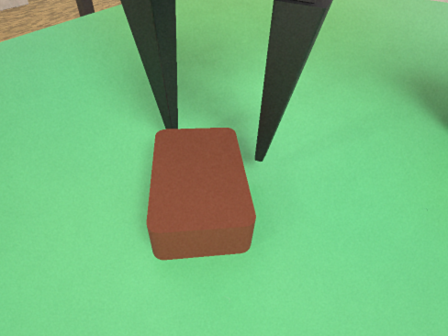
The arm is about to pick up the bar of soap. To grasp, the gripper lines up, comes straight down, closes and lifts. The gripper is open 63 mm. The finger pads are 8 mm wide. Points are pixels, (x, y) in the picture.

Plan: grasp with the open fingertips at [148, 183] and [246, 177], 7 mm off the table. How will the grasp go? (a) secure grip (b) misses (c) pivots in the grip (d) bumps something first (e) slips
a
